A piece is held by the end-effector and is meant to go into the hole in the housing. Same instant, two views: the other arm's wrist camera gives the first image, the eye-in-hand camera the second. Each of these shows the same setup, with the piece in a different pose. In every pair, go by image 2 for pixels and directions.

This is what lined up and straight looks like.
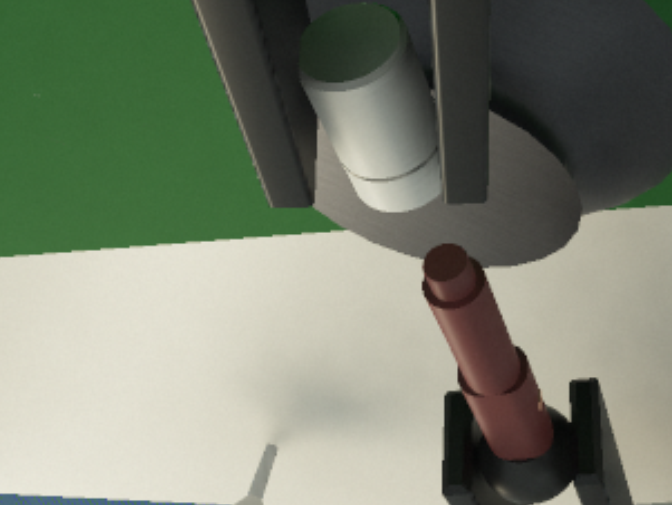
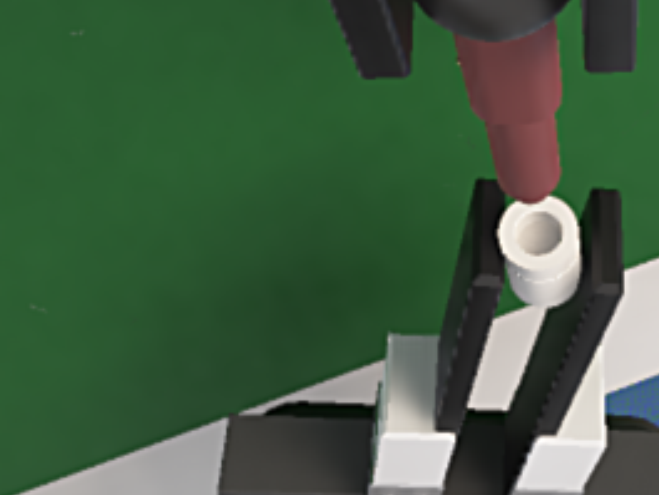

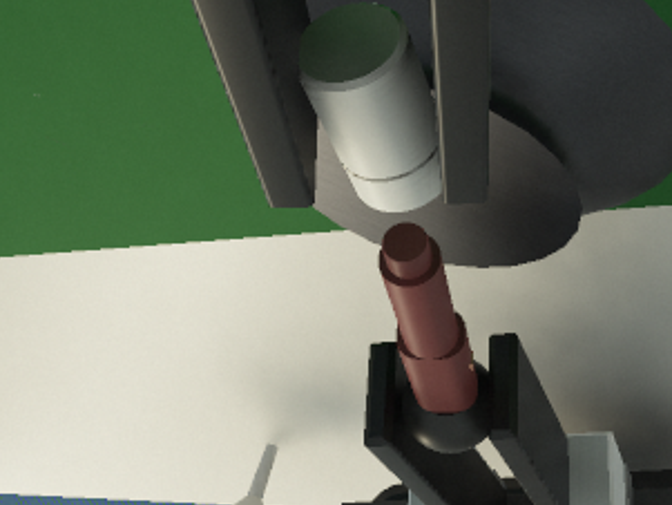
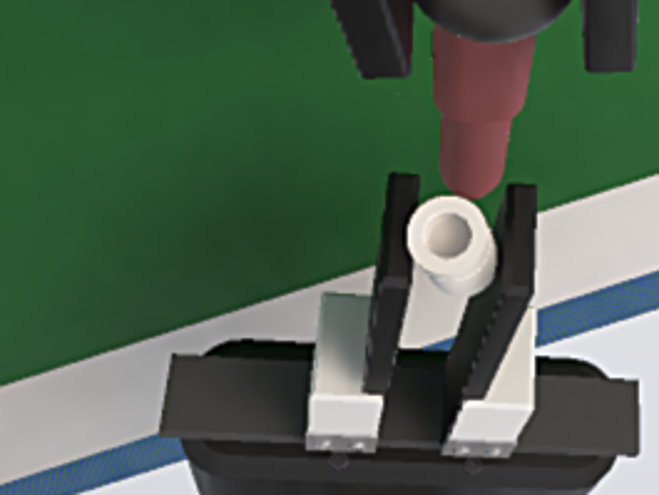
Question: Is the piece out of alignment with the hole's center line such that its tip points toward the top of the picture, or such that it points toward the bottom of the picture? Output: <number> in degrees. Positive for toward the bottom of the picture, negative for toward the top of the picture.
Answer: 6.3

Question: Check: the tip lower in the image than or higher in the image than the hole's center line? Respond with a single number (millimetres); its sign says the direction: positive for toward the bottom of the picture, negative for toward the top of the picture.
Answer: -4.1

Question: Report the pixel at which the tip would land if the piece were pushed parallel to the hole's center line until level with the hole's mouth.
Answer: [483, 211]
